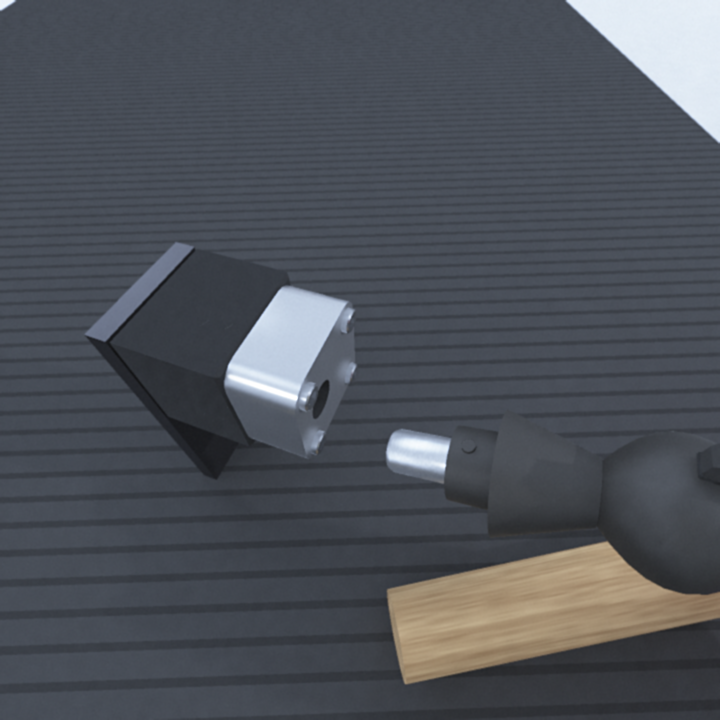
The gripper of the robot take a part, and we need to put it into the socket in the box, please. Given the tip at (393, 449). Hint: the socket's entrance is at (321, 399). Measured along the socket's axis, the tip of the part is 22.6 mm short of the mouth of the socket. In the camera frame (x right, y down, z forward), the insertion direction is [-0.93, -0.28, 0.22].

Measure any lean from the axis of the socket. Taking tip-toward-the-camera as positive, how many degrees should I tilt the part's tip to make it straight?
16 degrees
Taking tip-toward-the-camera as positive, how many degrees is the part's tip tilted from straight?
-16 degrees
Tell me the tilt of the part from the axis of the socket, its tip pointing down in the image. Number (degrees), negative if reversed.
7
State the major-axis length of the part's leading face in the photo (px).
38
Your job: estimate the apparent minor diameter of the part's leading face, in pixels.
13
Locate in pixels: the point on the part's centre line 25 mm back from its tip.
(496, 470)
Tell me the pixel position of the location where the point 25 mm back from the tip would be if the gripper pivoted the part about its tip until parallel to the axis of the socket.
(493, 483)
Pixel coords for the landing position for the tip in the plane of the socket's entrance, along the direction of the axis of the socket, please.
(312, 421)
